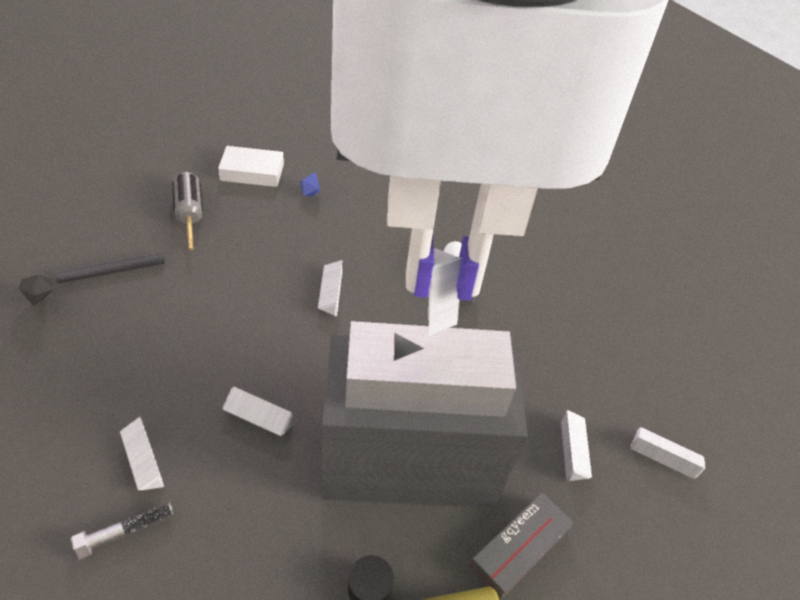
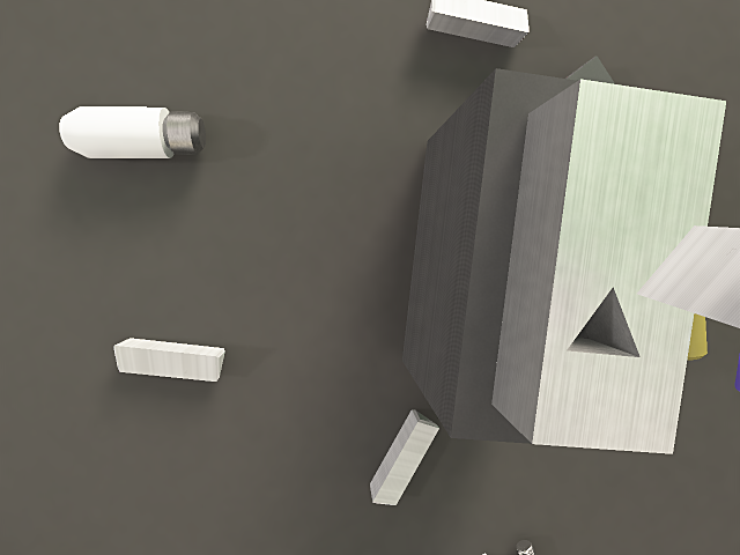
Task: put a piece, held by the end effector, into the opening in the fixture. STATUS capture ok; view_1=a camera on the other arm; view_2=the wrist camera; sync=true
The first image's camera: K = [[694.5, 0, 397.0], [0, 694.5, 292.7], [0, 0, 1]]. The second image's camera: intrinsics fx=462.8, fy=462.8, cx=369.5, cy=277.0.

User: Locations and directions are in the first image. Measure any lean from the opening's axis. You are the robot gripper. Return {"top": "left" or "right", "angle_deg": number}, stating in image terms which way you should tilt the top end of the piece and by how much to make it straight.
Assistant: {"top": "right", "angle_deg": 6}
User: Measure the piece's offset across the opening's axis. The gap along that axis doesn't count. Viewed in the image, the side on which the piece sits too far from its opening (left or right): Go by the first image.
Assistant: Right
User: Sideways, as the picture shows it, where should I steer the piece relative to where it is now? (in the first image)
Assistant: Further left
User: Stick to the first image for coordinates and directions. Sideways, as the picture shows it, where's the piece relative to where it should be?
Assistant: Too far right
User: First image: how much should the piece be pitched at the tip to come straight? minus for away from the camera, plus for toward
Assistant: -5°
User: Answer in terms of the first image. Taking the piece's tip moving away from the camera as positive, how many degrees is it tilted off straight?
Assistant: -5°
